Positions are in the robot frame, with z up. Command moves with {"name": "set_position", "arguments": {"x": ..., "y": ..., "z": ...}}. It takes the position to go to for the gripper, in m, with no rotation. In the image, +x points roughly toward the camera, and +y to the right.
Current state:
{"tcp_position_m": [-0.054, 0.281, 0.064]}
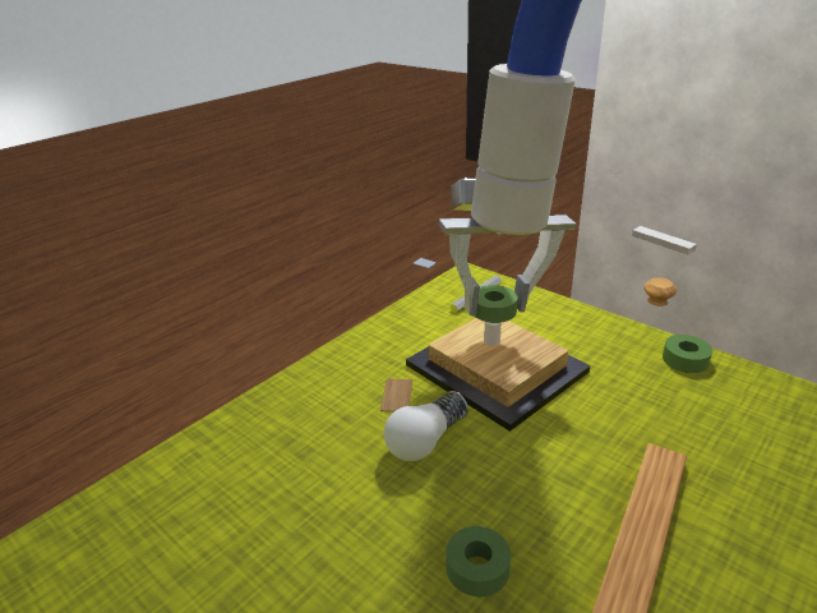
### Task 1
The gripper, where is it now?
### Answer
[-0.054, 0.281, 0.064]

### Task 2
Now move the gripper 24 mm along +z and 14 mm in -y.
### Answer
{"name": "set_position", "arguments": {"x": -0.054, "y": 0.267, "z": 0.088}}
